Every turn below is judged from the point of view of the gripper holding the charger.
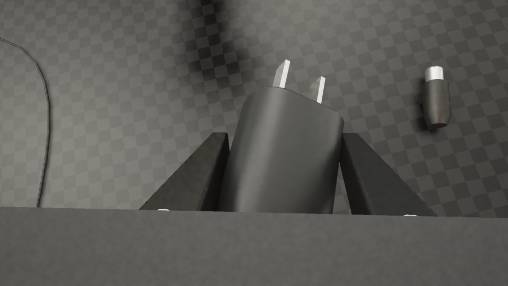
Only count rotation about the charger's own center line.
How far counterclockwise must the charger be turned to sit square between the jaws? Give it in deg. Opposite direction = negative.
+27.6
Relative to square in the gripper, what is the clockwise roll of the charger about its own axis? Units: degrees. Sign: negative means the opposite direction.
+27.6
